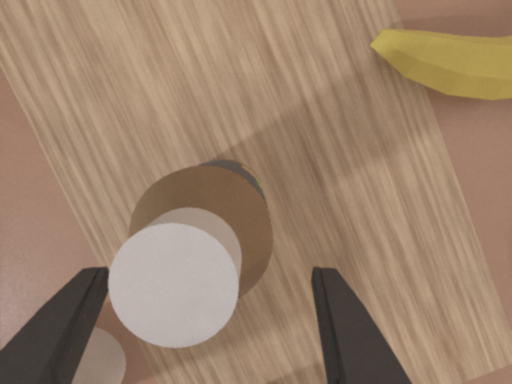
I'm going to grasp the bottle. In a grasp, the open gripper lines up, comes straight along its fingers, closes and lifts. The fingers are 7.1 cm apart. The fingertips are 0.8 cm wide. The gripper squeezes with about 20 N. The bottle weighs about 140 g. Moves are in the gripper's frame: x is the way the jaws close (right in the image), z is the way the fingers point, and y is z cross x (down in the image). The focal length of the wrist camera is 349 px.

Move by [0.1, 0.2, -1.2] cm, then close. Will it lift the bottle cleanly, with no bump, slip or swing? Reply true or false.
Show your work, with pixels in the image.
Open fingertips: [104, 305] and [319, 305]
Their height above the table: 9.4 cm
Way in: clear.
The fingers overlap it by 0.3 cm from their tips.
They only catch its edge, so the first finger pushes it aside.
Answer: false

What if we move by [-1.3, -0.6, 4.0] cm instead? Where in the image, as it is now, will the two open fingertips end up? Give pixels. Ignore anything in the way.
[106, 191] and [270, 191]

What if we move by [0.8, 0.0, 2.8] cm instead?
[151, 219] and [321, 220]
